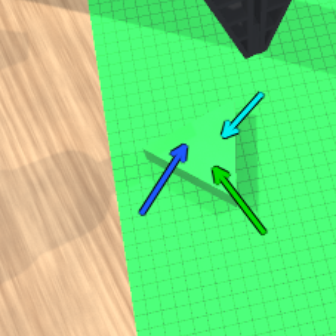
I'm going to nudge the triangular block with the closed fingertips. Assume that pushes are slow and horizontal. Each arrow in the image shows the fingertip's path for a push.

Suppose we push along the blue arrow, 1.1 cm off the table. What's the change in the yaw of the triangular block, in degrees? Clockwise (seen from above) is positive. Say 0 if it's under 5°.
37
